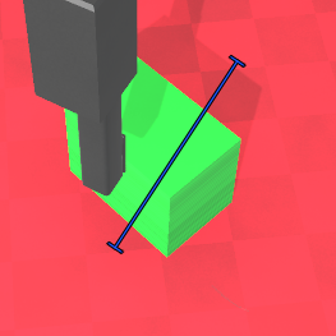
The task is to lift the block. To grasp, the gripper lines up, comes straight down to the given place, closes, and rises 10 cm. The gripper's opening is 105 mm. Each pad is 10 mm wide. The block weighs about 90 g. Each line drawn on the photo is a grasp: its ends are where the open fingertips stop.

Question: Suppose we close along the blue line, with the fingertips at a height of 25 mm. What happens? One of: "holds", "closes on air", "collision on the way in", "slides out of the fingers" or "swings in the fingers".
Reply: holds
